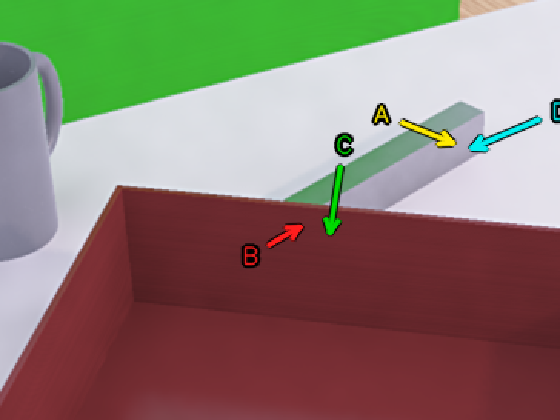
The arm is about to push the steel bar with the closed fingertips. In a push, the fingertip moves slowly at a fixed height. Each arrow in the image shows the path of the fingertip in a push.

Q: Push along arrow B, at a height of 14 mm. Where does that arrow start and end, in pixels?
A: From [269, 244] to [300, 226]

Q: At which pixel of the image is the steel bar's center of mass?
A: [388, 174]

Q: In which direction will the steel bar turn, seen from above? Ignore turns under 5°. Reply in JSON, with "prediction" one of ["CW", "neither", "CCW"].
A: {"prediction": "neither"}
